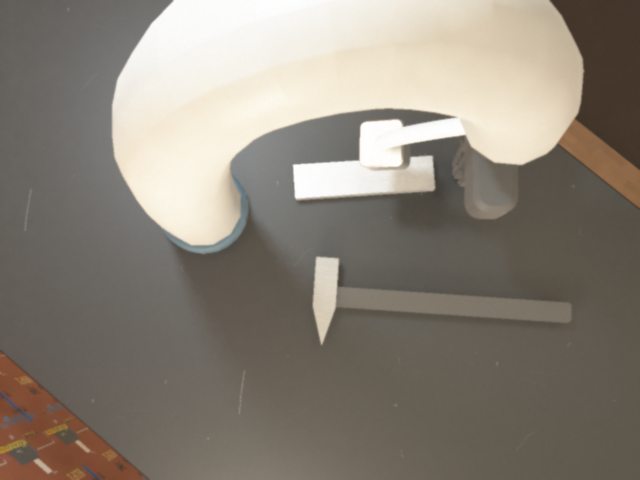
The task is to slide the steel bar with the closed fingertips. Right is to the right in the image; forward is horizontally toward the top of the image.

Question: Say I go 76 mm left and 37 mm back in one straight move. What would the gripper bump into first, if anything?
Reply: The steel bar
